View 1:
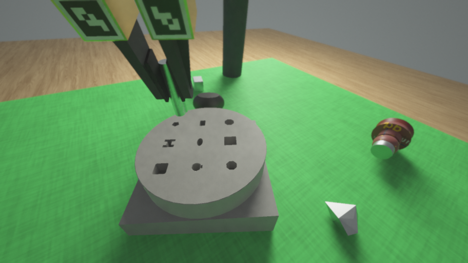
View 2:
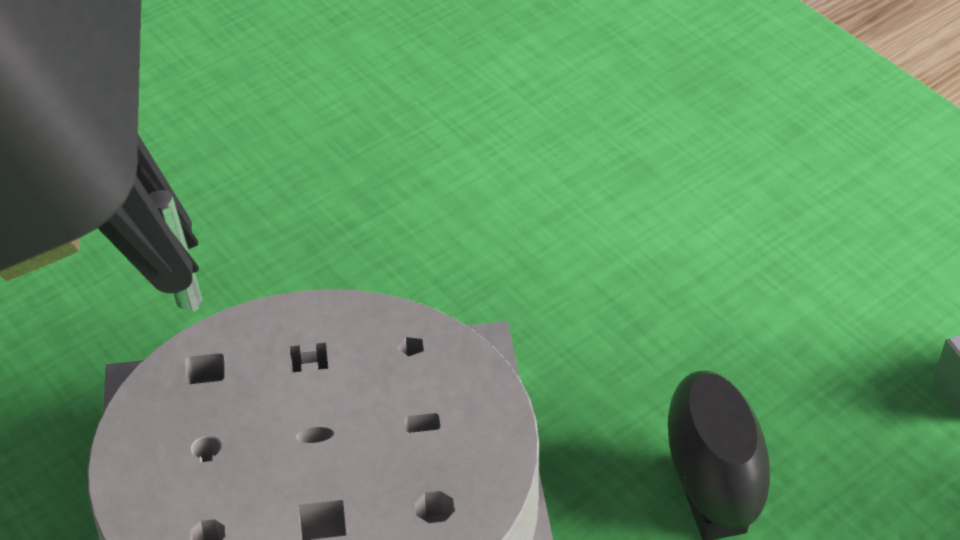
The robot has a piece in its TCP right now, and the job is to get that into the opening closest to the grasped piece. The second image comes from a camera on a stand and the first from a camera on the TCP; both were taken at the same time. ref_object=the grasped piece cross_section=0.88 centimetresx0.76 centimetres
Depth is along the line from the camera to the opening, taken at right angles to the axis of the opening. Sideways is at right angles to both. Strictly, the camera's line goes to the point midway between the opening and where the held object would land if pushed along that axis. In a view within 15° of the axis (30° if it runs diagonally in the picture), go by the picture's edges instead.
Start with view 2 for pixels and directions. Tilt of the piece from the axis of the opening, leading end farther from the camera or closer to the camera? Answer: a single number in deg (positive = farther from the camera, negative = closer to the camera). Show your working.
Leading end at [189, 300]
30 mm back along its center line: [165, 222]
If it were straight, that would be at [174, 222]
The difference has a component of 1.5 px farther from the camera
At about 2.37 px/mm, that's 1.5 / 2.37 = 0.6 mm
Its tail end leans asin(0.6 / 30) = 1° that way, so its leading end points closer to the camera
So: -1

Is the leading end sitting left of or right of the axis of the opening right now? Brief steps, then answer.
Leading end at [189, 300], opening at [206, 447]
Gap along the axis ≈ 60.7 mm
Pushed straight in, it lands at [215, 439]
Its miss has a component of 10.9 px right
Scale that way ≈ 3.26 px/mm
Offset = 10.9 / 3.26 = 3.3 mm
So: Right

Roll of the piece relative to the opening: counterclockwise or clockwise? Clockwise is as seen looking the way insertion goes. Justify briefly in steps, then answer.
Across its leading end, its midline runs from [177, 305] to [200, 294]
Matched to the opening, that would run from [176, 302] to [202, 298]
So it's rolled about 24° counterclockwise
So: Counterclockwise

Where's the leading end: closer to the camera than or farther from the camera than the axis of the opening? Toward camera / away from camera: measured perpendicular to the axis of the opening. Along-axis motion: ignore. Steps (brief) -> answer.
View 2: leading end at [189, 300], opening at [206, 447]
View 1: leading end at [180, 113], opening at [196, 166]
Let g be the gap along the axis, d the offset away from view 2's camera, and s the offset to the right in view 2
s ≈ 3.3 mm
In view 2 it looks 42.2 mm out along the axis: 0.67 g + 0.75 d = 42.2
In view 1 it looks -1.8 mm across the axis (right is positive): -0.98 d + 0.17 s = -1.8
Solving: g = 60.3 mm, d = 2.4 mm
So: Farther
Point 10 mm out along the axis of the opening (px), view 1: [194, 160]
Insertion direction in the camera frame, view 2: [0.02, 0.73, 0.69]
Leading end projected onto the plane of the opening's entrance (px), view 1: [193, 164]
